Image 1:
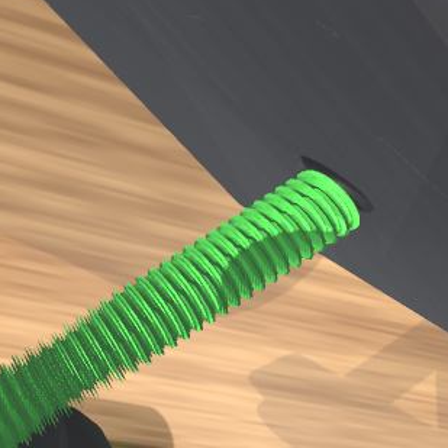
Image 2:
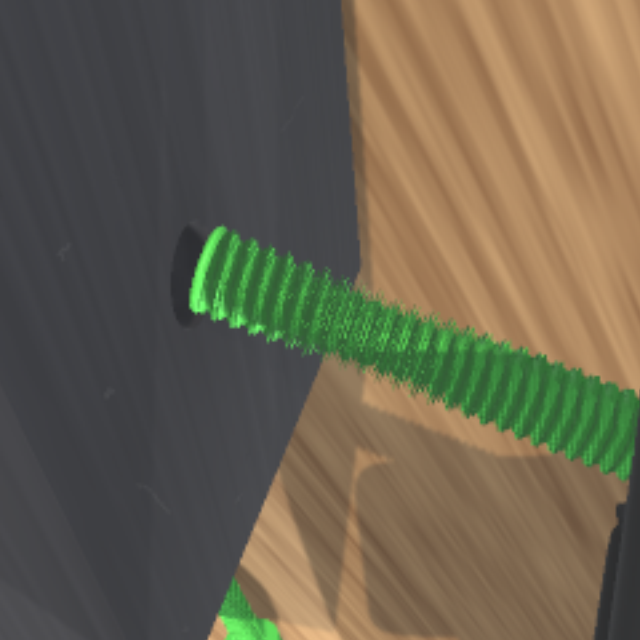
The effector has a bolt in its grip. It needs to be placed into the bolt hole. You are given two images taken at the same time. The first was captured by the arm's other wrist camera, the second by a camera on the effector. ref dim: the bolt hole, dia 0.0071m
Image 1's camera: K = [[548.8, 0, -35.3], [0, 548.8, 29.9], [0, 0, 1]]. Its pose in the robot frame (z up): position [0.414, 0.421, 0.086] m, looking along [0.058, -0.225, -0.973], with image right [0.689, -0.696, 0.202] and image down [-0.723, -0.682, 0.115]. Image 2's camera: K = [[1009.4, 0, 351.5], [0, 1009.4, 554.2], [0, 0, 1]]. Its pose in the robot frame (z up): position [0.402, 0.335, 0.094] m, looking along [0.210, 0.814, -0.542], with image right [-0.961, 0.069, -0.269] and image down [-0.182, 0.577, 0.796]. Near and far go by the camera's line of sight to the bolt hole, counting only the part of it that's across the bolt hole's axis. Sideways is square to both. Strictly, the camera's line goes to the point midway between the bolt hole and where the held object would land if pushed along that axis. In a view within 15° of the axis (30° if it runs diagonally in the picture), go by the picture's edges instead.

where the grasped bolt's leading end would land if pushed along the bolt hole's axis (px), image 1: [338, 189]
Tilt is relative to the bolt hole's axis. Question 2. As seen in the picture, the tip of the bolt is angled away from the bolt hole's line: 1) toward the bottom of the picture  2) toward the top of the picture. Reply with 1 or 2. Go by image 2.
2
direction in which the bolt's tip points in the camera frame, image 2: [-0.93, -0.36, -0.06]
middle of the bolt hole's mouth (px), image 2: [193, 276]
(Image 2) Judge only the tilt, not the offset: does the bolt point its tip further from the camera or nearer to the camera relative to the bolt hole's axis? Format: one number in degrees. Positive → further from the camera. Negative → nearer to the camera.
-12
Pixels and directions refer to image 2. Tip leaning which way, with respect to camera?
Toward the camera.
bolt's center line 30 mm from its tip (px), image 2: [626, 435]
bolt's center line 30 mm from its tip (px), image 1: [43, 383]
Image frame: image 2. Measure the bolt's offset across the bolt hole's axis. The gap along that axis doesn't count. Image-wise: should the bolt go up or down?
Down
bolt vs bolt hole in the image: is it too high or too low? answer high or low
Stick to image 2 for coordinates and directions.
high
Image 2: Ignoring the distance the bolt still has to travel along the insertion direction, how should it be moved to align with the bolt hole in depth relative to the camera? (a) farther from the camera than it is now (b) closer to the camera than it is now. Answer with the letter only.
a
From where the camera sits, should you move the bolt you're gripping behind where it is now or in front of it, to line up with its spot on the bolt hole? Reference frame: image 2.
Behind
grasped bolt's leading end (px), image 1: [331, 197]
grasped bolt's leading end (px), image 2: [204, 267]
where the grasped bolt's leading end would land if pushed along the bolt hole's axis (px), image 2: [190, 266]
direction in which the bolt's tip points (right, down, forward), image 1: [0.87, -0.47, 0.13]
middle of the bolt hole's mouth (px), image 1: [332, 183]
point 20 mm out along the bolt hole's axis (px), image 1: [183, 352]
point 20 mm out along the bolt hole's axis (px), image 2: [492, 315]
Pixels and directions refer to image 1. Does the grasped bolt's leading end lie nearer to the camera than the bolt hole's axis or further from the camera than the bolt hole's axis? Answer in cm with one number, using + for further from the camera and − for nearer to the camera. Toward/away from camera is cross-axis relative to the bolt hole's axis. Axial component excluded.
+0.06
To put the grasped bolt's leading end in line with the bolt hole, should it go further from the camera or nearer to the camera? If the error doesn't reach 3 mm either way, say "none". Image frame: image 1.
none
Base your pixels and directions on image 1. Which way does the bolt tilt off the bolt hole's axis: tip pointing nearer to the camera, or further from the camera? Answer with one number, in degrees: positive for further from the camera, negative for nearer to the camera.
+14
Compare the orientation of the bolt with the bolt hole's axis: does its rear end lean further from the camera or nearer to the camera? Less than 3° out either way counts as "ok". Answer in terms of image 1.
nearer
